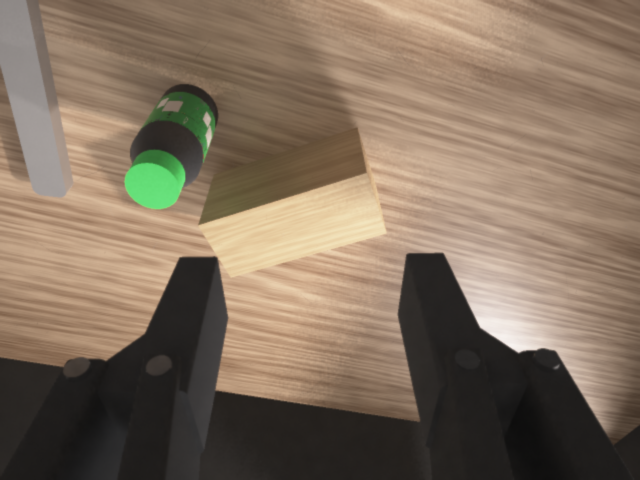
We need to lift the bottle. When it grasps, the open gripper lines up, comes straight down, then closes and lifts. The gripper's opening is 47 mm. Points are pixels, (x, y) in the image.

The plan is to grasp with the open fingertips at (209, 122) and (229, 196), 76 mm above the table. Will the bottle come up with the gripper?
No
